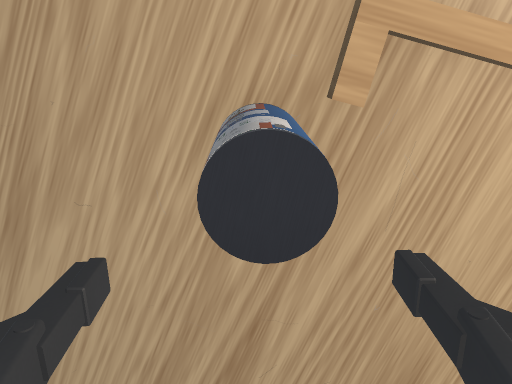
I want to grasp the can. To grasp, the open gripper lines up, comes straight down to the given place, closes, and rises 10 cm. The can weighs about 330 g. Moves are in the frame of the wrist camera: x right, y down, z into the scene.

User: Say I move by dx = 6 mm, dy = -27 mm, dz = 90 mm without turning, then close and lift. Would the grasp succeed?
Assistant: Yes

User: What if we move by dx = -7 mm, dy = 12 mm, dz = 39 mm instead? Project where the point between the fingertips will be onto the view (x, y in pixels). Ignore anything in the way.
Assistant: (234, 280)

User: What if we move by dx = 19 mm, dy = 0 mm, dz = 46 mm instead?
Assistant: (295, 250)
